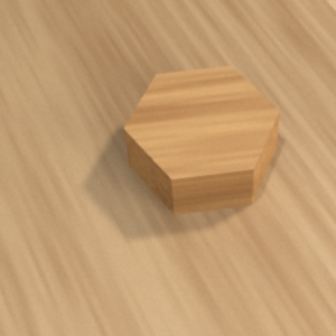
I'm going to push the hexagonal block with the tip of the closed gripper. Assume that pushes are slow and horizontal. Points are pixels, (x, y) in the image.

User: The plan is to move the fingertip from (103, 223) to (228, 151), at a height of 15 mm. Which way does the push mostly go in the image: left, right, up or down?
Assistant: right

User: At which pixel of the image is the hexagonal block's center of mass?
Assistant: (203, 138)

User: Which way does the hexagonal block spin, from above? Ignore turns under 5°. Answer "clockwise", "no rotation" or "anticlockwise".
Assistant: anticlockwise
